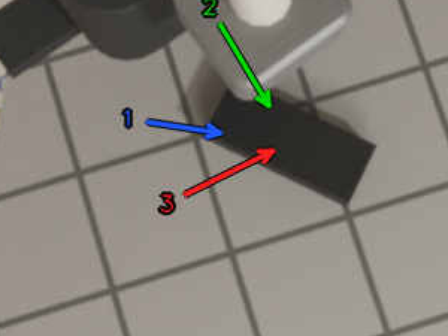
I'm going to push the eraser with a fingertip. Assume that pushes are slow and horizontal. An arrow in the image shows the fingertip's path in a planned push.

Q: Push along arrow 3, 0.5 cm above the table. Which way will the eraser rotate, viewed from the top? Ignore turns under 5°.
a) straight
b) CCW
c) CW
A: c
